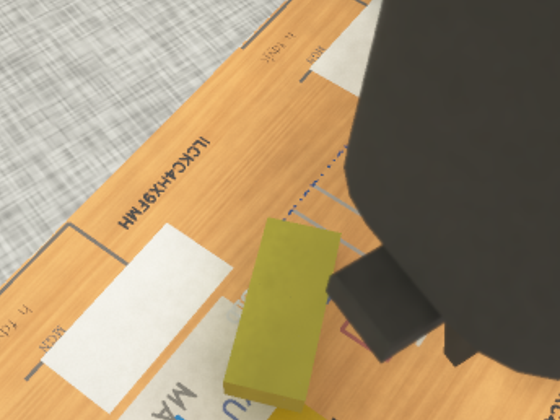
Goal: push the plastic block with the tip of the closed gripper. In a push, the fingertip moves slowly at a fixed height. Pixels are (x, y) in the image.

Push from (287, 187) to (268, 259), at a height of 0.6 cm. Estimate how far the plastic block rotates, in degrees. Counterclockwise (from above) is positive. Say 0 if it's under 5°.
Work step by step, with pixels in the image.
In the image, it goes mostly down.
The center of mass is at (284, 311).
The push's line passes left of the center of mass.
Pushing down, left of the center of mass, turns it counterclockwise.
Answer: 12
